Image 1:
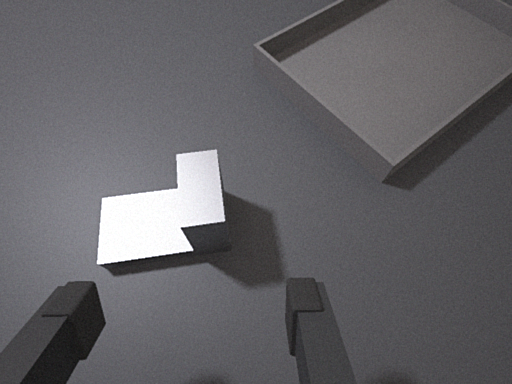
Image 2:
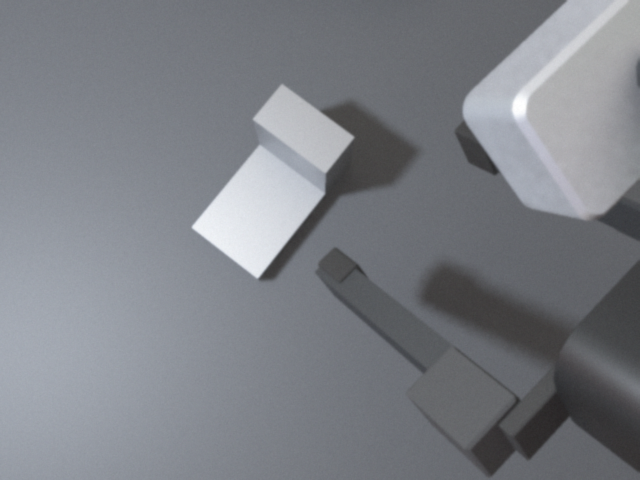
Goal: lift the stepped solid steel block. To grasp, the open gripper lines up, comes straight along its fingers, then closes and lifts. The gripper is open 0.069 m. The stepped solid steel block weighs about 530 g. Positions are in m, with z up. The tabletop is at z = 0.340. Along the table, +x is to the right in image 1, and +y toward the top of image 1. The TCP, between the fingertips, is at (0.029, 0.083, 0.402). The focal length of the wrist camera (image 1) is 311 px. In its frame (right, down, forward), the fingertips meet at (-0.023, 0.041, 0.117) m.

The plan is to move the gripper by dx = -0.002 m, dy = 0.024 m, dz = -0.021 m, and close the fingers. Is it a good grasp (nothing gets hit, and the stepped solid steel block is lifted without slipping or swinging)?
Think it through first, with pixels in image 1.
Open fingertips: (129, 255) and (276, 253)
Their height above the table: 0.041 m
Way in: clear.
Between the pads: nothing. They close 0.008 m short of it.
Answer: No

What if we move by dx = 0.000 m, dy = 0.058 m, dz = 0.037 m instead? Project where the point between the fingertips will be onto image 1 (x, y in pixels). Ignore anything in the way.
(190, 113)

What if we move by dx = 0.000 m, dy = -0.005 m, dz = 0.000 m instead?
(192, 315)

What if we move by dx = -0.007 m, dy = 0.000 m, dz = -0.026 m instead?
(188, 310)

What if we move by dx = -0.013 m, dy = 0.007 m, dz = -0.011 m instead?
(168, 286)
